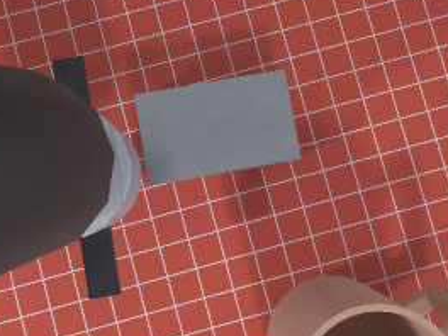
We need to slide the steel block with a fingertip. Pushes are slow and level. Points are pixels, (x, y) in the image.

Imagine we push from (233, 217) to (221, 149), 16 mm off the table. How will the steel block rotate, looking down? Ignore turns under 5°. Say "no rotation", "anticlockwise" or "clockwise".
no rotation
